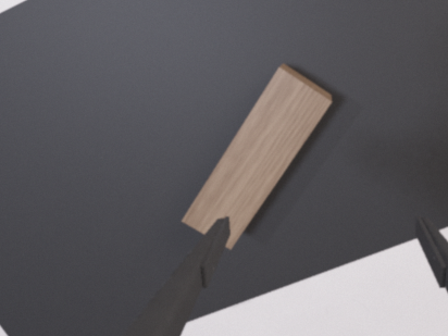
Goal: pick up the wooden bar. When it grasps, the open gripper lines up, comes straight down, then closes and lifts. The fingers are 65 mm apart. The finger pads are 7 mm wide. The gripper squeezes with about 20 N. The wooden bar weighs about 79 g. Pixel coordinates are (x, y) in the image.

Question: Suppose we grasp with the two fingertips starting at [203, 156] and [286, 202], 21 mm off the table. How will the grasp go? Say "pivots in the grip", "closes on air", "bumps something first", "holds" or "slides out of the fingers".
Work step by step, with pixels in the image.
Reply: Way in: clear.
The fingers overlap it by 5 mm from their tips.
Width at the pads: 39 mm
Once gripped, the pads press on it head-on.
Weight: about 79 g
Center of mass: [256, 157], 15 mm horizontally from the middle of where it's gripped
The pads can hold that.
Answer: holds
